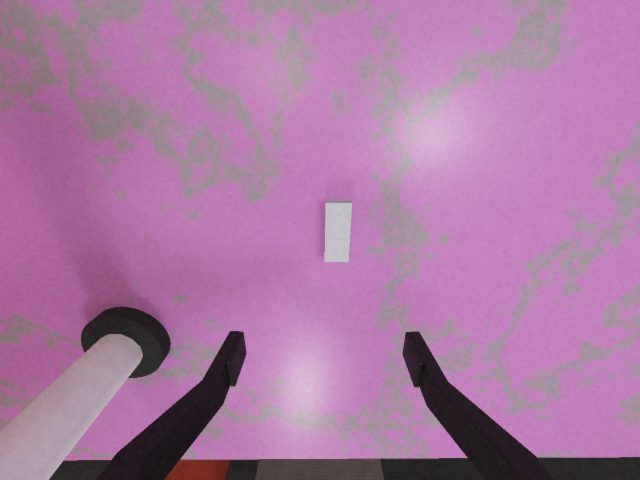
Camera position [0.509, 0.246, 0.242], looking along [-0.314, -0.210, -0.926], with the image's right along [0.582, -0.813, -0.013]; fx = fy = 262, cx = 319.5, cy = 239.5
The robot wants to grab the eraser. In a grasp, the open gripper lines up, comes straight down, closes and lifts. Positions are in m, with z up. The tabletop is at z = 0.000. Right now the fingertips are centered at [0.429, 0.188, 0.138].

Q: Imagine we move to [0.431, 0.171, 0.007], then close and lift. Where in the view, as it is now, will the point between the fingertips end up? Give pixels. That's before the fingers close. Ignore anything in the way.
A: [339, 250]

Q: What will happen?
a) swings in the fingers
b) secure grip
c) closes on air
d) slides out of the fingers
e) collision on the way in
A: b

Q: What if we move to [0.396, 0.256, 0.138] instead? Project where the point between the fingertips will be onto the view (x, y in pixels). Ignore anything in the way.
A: [174, 321]

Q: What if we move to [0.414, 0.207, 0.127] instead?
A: [280, 328]

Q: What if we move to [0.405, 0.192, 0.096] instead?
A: [298, 316]

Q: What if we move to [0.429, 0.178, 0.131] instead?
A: [338, 341]
